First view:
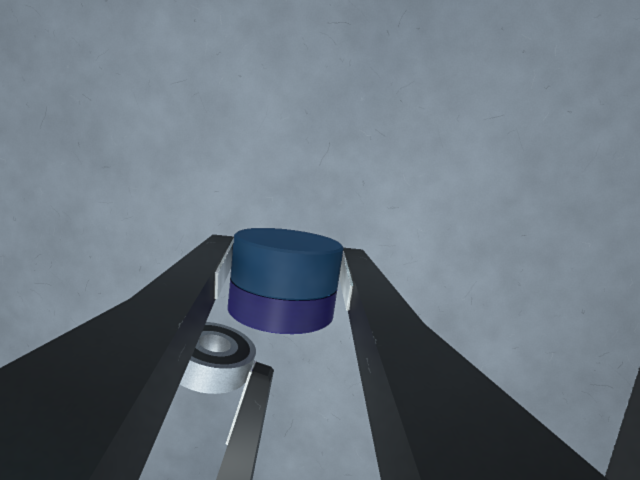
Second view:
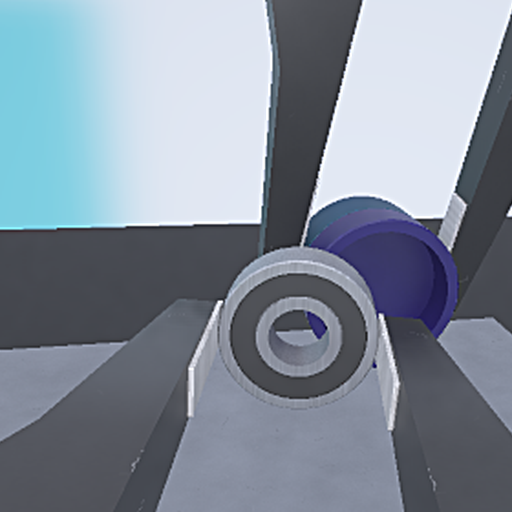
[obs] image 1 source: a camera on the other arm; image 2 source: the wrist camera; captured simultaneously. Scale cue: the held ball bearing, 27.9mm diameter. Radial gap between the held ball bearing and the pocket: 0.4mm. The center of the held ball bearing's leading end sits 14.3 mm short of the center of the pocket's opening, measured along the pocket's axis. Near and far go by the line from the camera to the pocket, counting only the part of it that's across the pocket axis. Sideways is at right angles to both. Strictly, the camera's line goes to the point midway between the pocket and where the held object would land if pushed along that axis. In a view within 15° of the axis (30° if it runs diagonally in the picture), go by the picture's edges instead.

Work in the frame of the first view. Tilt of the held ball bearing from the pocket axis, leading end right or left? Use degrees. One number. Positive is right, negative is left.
11

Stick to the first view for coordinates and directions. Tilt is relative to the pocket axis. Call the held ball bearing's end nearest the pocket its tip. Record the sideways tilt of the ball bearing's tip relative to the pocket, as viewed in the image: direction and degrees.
Right, 11°

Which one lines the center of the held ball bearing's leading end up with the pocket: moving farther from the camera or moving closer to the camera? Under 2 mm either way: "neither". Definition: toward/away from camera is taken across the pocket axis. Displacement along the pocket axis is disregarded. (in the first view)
closer

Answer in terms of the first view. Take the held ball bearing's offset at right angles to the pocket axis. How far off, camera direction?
3.8 mm too far from the camera.

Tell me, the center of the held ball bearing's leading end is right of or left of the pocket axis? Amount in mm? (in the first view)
20.0 mm left

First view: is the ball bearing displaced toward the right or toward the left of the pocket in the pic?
toward the left

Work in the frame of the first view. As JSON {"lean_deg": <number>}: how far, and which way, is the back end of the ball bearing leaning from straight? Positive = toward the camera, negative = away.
{"lean_deg": -2}
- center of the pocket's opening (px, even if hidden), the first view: [281, 311]
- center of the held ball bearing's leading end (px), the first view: [215, 343]
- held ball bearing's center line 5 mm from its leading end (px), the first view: [211, 356]
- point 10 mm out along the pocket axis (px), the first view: [277, 339]
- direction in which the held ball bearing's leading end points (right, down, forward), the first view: [0.32, -0.93, -0.18]
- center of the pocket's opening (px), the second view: [384, 296]
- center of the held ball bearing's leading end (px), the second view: [300, 319]
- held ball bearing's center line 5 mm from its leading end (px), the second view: [299, 329]
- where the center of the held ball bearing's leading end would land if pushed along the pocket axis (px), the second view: [289, 293]
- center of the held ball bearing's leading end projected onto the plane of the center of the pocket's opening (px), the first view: [218, 302]

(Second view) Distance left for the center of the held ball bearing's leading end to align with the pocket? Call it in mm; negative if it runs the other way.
-16.6

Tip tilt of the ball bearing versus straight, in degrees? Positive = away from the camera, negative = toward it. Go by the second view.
+7°

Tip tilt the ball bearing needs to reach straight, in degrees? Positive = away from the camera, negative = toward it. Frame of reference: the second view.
-7°
